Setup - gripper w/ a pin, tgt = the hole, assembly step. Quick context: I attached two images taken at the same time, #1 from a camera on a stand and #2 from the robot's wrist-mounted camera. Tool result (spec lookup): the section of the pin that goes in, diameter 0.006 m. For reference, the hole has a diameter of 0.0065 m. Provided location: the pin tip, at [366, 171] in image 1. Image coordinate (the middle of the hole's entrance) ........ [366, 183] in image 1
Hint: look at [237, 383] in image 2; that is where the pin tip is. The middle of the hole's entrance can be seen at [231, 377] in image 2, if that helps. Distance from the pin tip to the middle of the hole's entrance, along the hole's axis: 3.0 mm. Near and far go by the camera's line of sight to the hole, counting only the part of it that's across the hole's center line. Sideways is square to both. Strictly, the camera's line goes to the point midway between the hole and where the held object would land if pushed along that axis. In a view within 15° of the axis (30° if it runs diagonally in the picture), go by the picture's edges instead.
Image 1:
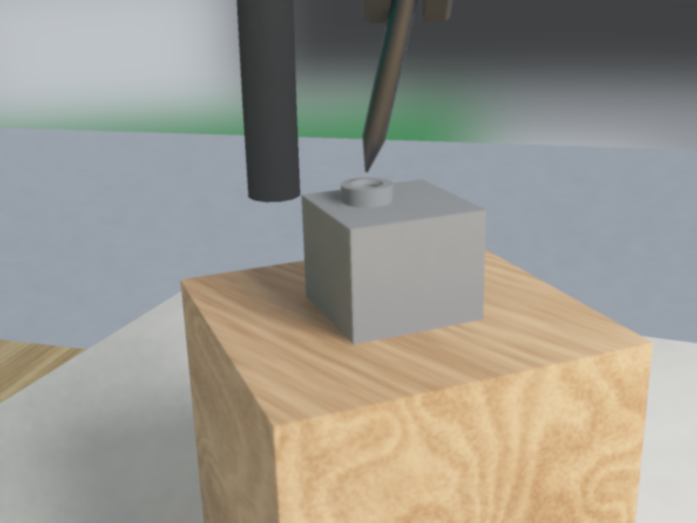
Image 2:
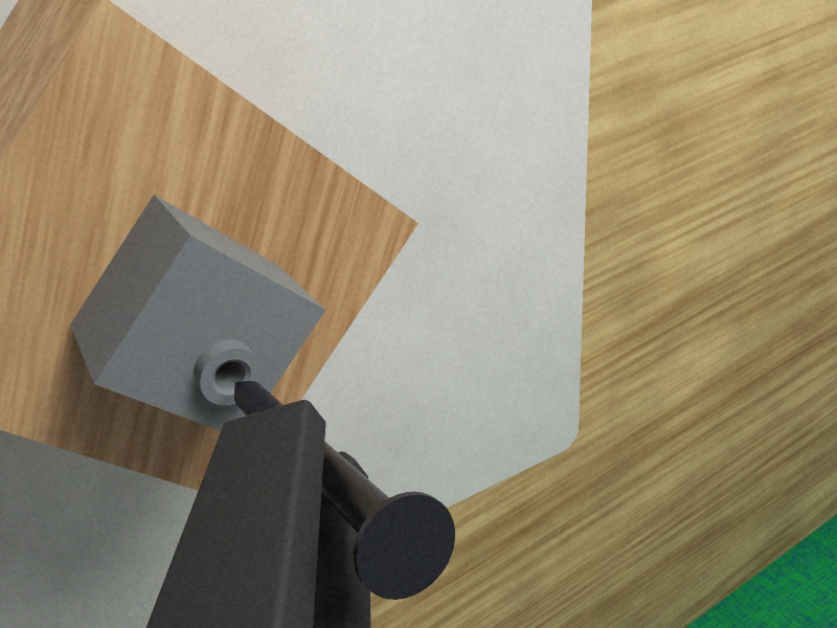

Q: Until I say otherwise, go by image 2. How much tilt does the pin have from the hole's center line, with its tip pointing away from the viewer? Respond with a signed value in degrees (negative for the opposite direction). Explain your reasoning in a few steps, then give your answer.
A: If it were straight, the pin would be seen about 34° from end-on
It's seen about 21° from end-on
Its rear end leans 34 - 21 = 13° toward the viewer, so its tip points away from the viewer
Answer: 13

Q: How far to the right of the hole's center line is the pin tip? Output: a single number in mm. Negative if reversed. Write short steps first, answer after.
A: Tip at [237, 383], hole at [231, 377]
Gap along the axis ≈ 3.0 mm
Pushed straight in, it lands at [232, 377]
Its miss has a component of 0.5 px to the right
Scale that way ≈ 4.98 px/mm
Offset = 0.5 / 4.98 = 0.1 mm
Answer: 0.1
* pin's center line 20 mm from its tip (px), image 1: [383, 94]
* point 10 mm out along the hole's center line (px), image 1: [366, 144]
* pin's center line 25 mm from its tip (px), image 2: [274, 419]
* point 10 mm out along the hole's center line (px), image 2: [248, 400]
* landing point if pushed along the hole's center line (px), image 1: [366, 183]

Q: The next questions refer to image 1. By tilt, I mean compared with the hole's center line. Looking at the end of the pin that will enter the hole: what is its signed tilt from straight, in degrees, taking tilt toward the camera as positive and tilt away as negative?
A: -5°
